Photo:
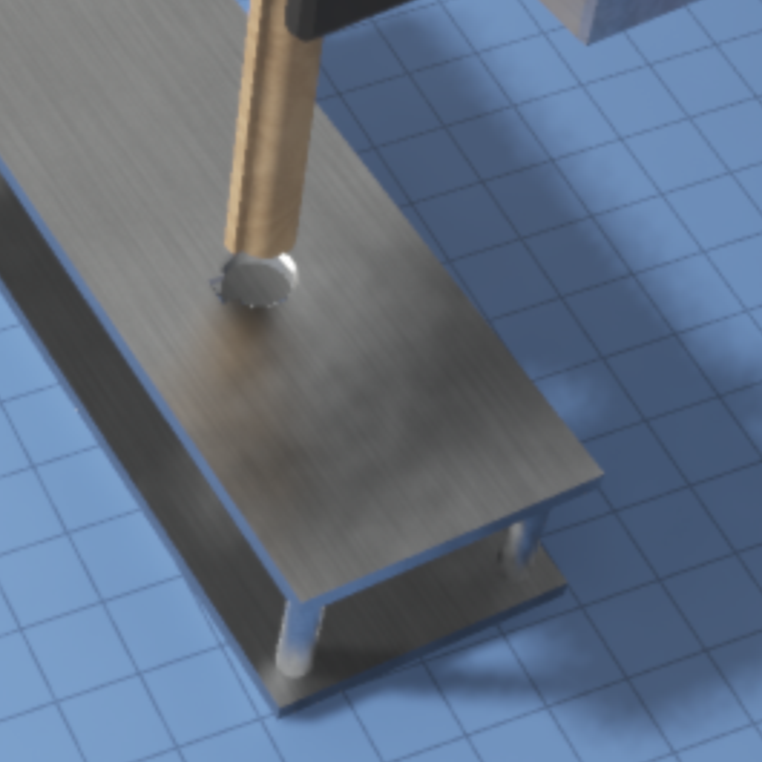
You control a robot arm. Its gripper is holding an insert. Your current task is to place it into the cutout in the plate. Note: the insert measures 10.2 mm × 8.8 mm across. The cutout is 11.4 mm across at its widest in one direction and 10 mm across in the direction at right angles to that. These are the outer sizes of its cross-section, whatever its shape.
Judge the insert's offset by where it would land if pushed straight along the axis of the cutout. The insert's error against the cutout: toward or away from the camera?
Away
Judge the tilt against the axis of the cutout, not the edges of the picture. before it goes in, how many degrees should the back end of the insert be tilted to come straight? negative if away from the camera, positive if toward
+2°
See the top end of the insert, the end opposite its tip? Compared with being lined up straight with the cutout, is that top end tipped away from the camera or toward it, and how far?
Away from the camera, 2 degrees.
